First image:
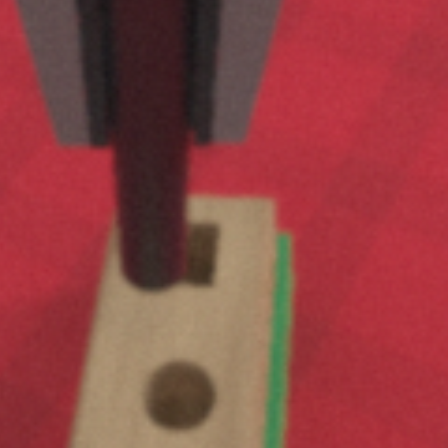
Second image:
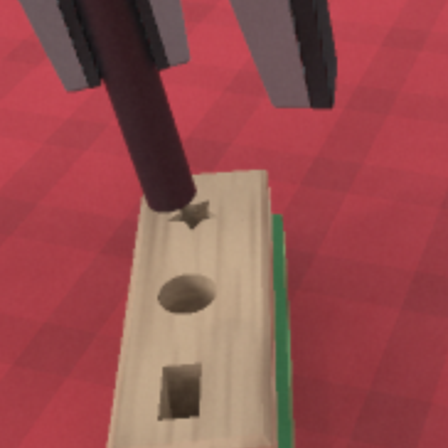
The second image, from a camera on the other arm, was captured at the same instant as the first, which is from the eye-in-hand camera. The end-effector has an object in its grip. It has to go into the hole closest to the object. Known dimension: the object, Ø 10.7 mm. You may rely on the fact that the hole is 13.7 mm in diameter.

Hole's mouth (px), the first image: (178, 395)
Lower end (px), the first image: (152, 264)
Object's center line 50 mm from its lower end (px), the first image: (148, 31)
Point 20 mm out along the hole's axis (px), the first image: (164, 347)
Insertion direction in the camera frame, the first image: [0.20, 0.60, 0.77]
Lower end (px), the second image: (171, 195)
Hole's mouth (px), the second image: (187, 293)
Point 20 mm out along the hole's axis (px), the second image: (177, 227)
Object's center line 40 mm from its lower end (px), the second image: (118, 38)
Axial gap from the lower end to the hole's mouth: 34 mm
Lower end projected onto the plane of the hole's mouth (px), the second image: (190, 315)
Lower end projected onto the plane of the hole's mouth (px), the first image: (178, 357)

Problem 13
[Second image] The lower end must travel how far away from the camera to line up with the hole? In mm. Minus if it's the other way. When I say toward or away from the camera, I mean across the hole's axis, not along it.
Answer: +7

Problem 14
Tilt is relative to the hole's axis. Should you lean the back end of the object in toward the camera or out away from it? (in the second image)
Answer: away

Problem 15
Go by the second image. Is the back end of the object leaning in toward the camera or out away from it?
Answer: toward

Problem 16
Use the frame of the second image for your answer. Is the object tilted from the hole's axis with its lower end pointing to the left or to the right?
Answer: Right

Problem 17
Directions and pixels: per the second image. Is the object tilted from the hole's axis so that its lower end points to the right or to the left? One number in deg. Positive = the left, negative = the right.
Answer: -7.3

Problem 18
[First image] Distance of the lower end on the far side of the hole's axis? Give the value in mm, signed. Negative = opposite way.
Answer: +7
